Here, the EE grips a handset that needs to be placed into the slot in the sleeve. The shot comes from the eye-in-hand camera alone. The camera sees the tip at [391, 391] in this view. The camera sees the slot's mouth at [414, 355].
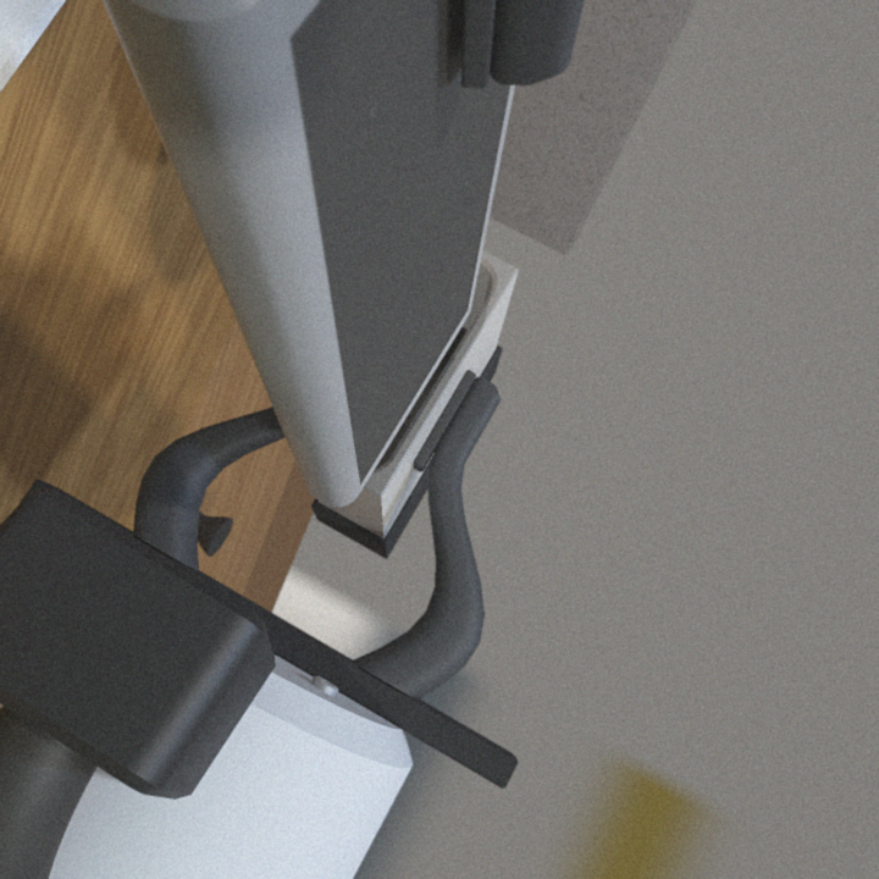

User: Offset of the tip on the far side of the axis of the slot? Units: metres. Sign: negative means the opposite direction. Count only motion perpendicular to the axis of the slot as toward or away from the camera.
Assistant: -0.0103
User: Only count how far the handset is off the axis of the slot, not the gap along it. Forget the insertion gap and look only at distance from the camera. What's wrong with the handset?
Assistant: Too close to the camera.
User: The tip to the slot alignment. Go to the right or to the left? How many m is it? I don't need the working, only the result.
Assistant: Right, 0.0043 m
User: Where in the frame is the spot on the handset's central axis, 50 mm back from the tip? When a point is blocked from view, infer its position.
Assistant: [390, 240]
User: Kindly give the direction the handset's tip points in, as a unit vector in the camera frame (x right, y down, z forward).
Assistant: [-0.06, 0.30, 0.95]
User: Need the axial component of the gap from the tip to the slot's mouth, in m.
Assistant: 0.0067 m
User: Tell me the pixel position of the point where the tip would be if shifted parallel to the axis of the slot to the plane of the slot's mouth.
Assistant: [391, 404]
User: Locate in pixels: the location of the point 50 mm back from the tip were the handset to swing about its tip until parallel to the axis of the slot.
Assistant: [390, 240]
